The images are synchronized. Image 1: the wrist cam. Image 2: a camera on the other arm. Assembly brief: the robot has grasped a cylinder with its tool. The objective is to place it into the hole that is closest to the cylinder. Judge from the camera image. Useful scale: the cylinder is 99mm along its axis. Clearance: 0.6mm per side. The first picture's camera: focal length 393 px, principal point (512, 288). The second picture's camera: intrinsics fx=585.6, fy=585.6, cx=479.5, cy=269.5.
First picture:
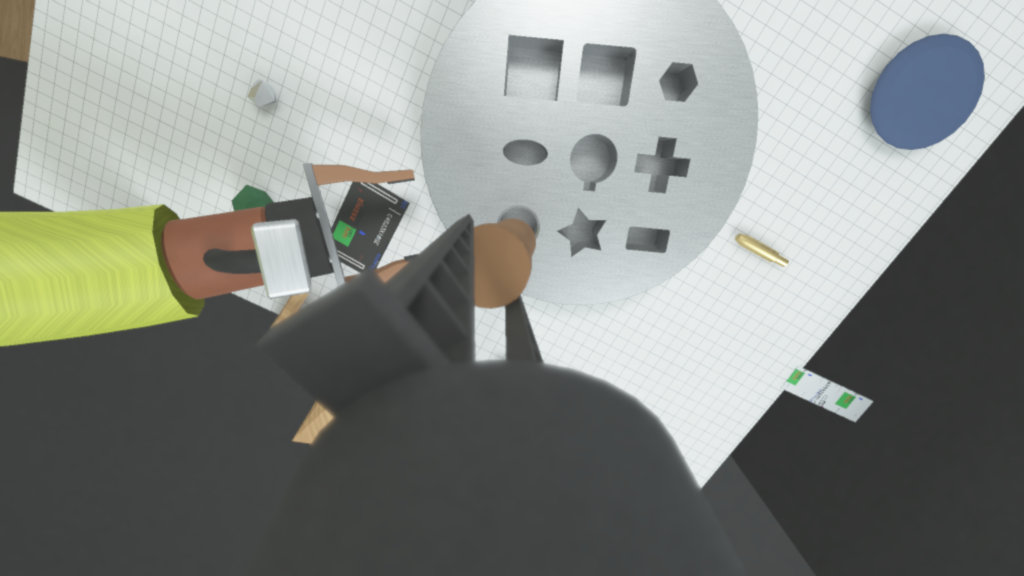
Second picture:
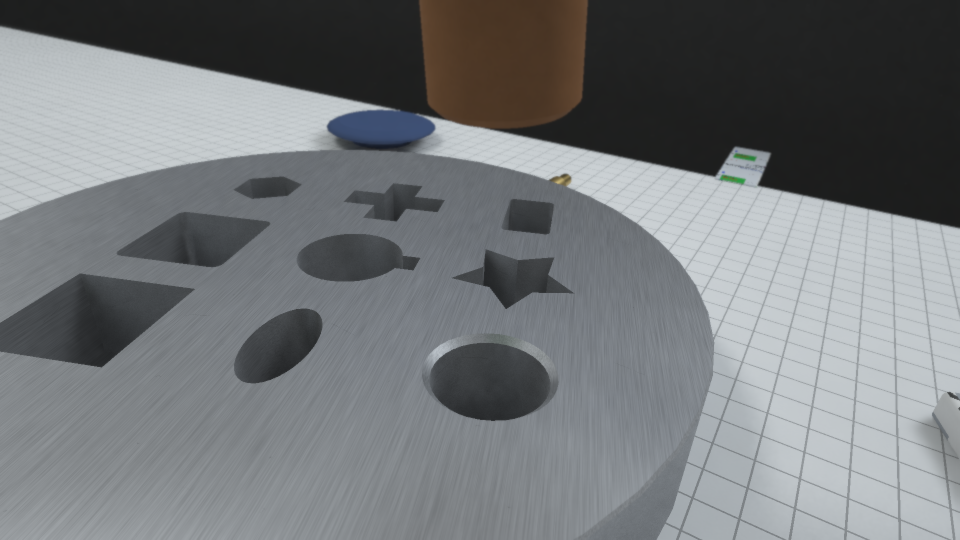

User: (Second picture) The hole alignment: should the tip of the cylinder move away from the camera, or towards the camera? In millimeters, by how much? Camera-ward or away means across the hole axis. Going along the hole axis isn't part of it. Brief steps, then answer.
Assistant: Leading end at (504, 106), hole at (490, 372)
Gap along the axis ≈ 71.5 mm
Pushed straight in, it lands at (486, 377)
Its miss has a component of 5.6 px towards the camera
Scale that way ≈ 2.38 px/mm
Offset = 5.6 / 2.38 = 2.4 mm
Answer: 2.4 mm away
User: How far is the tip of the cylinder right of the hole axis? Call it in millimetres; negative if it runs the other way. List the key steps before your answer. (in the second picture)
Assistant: Leading end at (504, 106), hole at (490, 372)
Gap along the axis ≈ 71.5 mm
Pushed straight in, it lands at (486, 377)
Its miss has a component of 3.4 px left
Scale that way ≈ 3.74 px/mm
Offset = 3.4 / 3.74 = 0.9 mm
Answer: -0.9
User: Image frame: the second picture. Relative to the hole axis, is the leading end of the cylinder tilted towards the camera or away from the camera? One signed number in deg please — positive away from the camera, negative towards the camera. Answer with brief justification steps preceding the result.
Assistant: Leading end at (504, 106)
10 mm back along its center line: (503, 55)
If it were straight, that would be at (507, 55)
The difference has a component of 0.6 px towards the camera
At about 0.79 px/mm, that's 0.6 / 0.79 = 0.8 mm
Its back end leans asin(0.8 / 10) = 5° that way, so its leading end points away from the camera
Answer: 5
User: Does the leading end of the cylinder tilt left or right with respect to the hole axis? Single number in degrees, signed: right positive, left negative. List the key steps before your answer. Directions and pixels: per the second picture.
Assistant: Leading end at (504, 106)
10 mm back along its center line: (503, 55)
If it were straight, that would be at (507, 55)
The difference has a component of 3.9 px left
At about 5.04 px/mm, that's 3.9 / 5.04 = 0.8 mm
Its back end leans asin(0.8 / 10) = 5° that way, so its leading end points right
Answer: 5
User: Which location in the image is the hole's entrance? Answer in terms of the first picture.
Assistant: (518, 227)
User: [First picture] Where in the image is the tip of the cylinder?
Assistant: (512, 242)
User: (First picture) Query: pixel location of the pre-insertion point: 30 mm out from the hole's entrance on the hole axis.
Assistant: (517, 233)
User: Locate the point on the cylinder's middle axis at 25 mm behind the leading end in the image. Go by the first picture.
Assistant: (508, 246)
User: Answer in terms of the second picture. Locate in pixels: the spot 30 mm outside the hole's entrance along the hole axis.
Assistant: (497, 275)
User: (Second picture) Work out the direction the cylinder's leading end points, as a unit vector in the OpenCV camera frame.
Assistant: [0.03, 0.84, 0.54]
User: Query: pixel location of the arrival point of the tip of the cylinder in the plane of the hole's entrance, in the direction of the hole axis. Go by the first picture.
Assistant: (515, 226)
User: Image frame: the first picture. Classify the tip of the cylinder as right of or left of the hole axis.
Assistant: left
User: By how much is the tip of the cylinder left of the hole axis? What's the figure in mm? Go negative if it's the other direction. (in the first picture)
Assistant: 2.4
